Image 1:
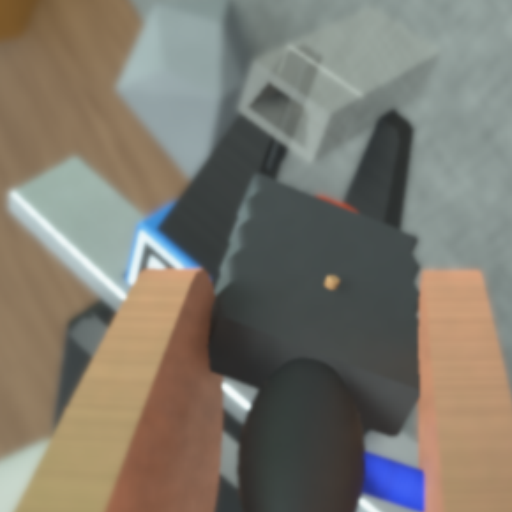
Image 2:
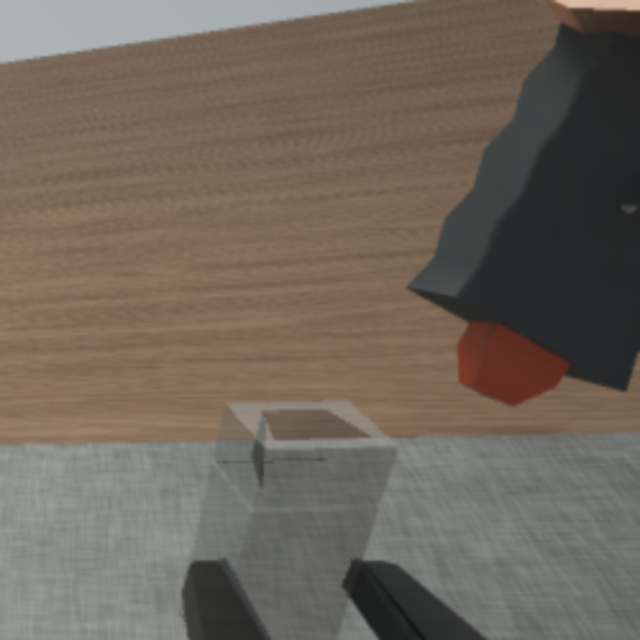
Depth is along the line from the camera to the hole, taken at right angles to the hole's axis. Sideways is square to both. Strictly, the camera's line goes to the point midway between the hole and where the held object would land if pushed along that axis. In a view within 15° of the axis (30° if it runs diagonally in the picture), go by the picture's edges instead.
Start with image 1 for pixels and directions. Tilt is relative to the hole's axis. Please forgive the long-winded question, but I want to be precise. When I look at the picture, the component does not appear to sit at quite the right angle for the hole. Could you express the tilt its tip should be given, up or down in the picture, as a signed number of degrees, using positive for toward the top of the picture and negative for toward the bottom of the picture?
-16°

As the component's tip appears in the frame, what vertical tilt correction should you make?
Tip tilted down

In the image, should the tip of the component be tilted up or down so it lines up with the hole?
down

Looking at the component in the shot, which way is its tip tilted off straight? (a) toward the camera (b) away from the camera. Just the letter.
b

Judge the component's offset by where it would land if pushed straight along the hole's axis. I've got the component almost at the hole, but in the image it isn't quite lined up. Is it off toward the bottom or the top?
bottom

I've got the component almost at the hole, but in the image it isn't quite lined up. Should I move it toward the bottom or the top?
top

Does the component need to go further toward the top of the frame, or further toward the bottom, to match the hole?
Further toward the top

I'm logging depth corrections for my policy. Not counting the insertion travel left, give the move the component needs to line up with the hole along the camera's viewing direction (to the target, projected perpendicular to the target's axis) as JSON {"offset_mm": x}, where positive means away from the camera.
{"offset_mm": 3.6}
